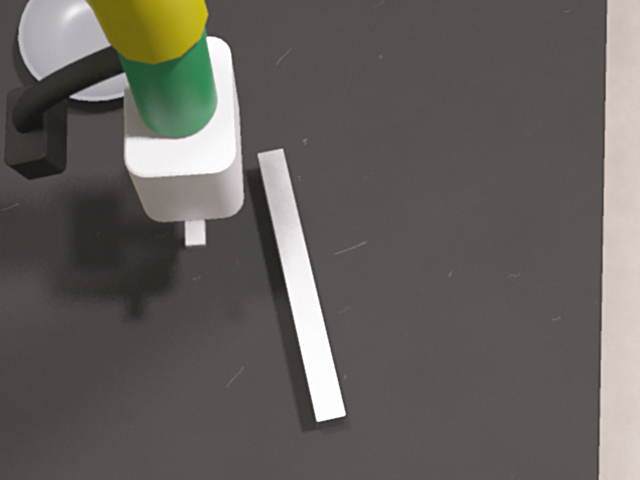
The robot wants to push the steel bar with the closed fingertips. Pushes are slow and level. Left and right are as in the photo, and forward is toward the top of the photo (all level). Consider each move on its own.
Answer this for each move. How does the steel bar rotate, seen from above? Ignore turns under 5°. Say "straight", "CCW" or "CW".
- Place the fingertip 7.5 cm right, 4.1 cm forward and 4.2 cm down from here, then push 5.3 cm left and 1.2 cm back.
CCW
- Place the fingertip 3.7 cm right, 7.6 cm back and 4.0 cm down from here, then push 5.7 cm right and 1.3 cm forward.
CCW
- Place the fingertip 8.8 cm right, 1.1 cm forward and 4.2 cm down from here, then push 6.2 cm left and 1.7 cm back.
CCW
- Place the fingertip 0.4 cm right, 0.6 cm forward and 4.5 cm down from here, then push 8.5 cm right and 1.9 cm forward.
CW
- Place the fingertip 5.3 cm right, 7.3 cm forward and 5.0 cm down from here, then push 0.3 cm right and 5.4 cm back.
straight
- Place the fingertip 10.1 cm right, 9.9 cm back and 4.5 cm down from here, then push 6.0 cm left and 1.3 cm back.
CW
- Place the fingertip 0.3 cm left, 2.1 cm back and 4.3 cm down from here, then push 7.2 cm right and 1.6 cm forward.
CW
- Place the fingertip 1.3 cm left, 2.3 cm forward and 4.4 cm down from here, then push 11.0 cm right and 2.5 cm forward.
CW
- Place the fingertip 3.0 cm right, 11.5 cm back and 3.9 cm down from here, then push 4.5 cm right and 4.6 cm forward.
CCW
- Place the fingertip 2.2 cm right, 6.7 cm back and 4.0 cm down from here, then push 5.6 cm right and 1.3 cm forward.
CCW
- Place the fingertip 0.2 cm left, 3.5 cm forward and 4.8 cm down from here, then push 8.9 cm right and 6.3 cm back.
CW
